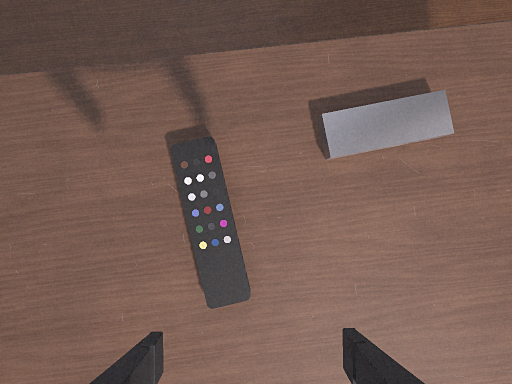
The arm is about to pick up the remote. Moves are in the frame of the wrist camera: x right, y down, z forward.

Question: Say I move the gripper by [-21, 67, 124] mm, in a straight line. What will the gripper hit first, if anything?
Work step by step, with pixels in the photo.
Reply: Path of the gripper's tip: [253, 350] to [230, 356]
Height above the table: 170 mm to 44 mm
Nothing is in the way.
Answer: Nothing

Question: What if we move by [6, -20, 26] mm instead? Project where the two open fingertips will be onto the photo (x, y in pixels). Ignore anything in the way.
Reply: [187, 293] and [341, 290]

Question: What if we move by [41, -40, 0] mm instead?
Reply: [247, 270] and [425, 267]

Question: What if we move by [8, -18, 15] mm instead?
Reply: [185, 305] and [349, 302]

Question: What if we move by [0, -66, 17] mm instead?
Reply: [171, 215] and [333, 213]

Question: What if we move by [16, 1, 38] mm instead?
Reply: [208, 323] and [352, 320]

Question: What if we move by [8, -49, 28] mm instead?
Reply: [191, 243] and [342, 240]

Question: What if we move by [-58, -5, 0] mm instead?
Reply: [45, 342] and [225, 339]

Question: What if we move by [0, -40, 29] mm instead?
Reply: [177, 258] and [329, 256]
